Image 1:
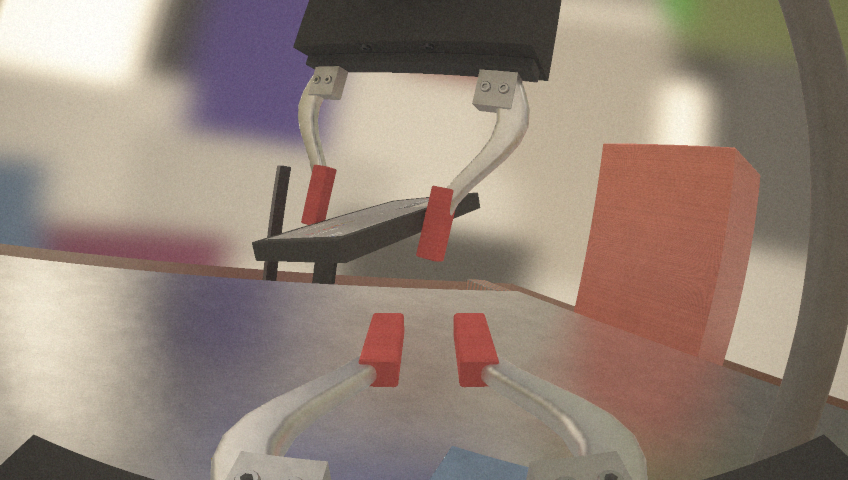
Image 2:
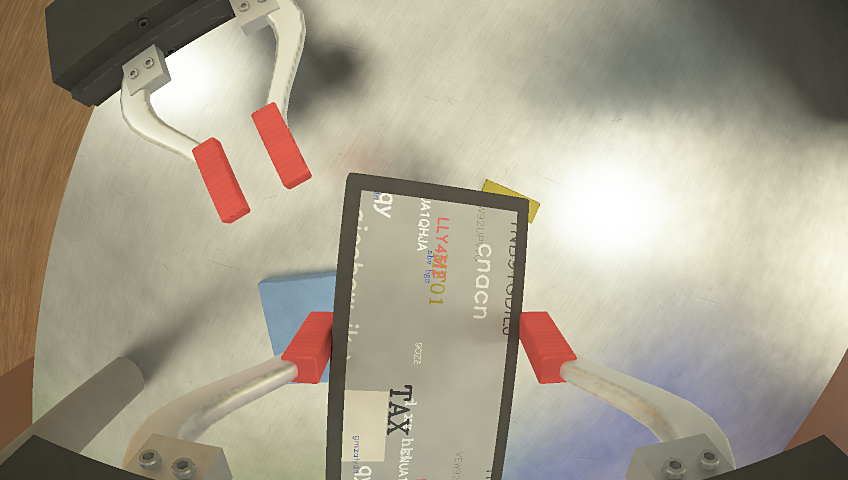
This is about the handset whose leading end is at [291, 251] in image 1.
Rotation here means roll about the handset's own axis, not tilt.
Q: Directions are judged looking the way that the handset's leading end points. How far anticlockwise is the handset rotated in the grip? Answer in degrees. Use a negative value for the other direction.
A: -16
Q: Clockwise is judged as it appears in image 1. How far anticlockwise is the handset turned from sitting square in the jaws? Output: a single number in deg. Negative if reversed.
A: 16
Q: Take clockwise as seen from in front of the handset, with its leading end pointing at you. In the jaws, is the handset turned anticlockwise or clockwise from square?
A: anticlockwise
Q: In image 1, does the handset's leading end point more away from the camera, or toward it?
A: toward
